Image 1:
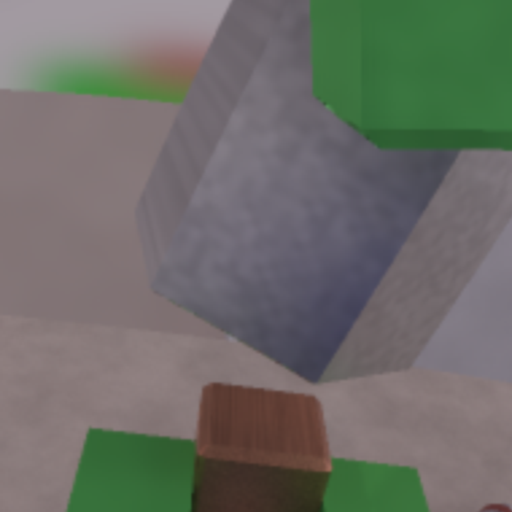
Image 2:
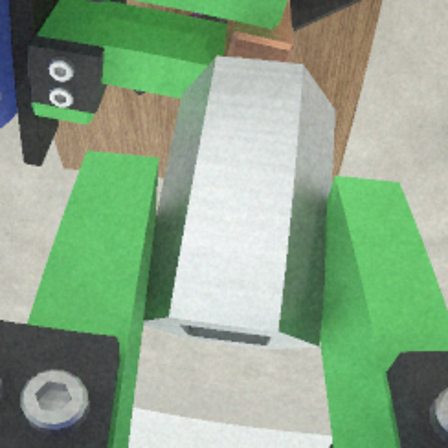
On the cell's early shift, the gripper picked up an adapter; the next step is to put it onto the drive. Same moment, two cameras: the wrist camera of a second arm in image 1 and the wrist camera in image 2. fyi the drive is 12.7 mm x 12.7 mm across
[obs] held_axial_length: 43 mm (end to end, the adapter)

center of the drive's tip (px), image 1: (265, 417)
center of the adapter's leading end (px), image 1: (269, 289)
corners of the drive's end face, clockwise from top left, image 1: (212, 382), (314, 395), (324, 457), (209, 443)
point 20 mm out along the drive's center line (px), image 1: (305, 224)
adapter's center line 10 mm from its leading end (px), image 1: (323, 193)
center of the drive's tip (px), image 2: (256, 65)
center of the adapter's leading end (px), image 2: (258, 100)
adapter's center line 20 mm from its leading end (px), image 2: (245, 200)
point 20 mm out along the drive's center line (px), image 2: (255, 131)
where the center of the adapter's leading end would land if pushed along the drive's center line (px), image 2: (259, 58)
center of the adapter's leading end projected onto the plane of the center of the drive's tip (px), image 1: (246, 415)
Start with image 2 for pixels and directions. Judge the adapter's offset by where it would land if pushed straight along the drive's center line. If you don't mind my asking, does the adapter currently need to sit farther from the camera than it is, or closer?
farther
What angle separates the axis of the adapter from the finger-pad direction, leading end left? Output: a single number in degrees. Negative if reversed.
-5
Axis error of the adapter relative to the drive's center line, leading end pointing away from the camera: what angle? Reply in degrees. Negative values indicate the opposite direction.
-16
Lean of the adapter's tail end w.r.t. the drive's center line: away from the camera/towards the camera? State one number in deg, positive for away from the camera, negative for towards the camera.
16
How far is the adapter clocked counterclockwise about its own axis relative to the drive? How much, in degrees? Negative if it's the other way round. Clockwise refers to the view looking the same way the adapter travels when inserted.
13
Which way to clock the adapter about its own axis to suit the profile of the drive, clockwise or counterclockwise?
clockwise
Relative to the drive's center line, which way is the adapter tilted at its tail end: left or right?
left
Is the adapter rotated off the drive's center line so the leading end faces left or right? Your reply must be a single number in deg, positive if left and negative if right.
-5
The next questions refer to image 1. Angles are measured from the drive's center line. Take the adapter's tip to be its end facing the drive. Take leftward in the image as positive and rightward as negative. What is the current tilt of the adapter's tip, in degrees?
17°
